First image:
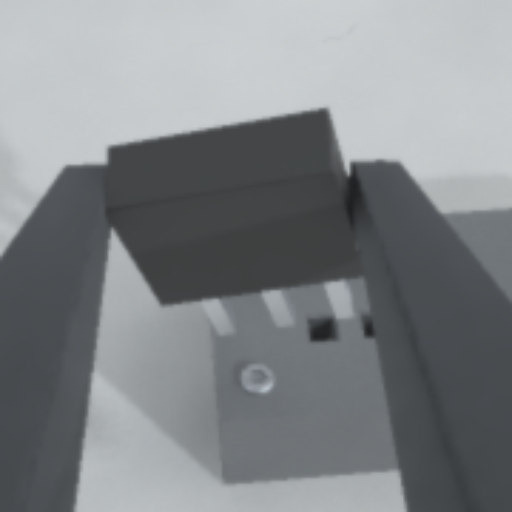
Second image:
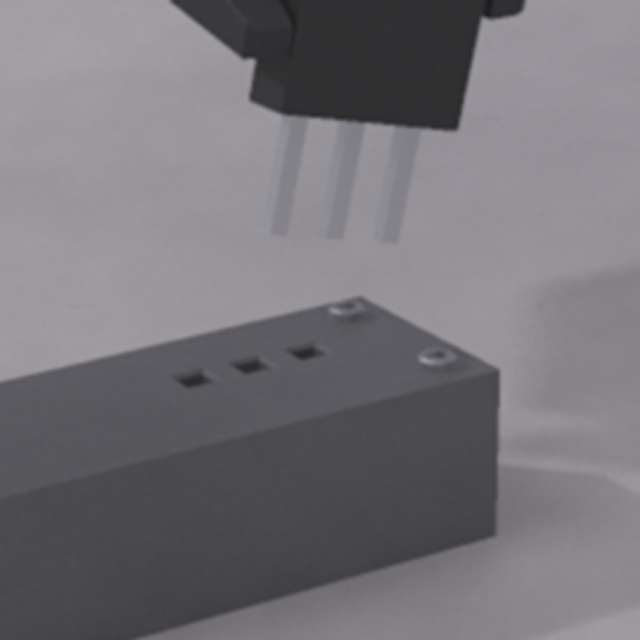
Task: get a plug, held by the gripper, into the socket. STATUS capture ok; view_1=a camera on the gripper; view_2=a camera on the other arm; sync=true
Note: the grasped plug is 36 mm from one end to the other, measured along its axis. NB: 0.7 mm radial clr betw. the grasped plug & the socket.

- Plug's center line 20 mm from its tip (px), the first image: (251, 239)
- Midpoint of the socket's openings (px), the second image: (252, 364)
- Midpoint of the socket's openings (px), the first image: (376, 323)
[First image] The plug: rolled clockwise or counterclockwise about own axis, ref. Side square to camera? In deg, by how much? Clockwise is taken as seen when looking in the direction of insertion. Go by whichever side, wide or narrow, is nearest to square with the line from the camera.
18° clockwise
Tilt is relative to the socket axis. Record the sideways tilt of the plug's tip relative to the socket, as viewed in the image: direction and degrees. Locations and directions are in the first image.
Right, 13°
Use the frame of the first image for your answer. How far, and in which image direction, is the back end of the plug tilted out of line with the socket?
13° to the left
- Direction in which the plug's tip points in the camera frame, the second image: [-0.15, 0.92, 0.37]
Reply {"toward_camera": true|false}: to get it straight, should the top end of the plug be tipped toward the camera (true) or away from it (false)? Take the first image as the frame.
{"toward_camera": false}
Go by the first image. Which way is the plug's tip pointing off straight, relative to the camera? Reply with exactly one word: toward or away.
away
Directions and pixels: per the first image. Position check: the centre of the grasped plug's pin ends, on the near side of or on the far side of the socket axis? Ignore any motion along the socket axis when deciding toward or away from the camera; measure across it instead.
Near side
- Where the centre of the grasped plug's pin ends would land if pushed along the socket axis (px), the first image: (282, 362)
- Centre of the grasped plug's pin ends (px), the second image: (330, 237)
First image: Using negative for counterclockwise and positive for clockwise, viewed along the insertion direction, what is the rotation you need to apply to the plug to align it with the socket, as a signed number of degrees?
-4°
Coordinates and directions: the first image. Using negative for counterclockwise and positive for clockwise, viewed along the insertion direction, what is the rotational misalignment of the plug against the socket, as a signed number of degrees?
+4°
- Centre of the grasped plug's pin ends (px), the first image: (285, 318)
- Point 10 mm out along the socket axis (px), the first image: (383, 286)
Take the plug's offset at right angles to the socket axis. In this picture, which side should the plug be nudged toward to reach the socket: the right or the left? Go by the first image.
It should be nudged toward the right.
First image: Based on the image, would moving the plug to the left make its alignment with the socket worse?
Yes
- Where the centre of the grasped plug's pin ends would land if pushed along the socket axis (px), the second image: (331, 328)
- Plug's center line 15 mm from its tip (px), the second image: (353, 117)
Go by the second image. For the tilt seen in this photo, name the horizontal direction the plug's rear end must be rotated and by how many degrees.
Left, 12°
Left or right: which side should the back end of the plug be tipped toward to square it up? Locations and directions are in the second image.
Left
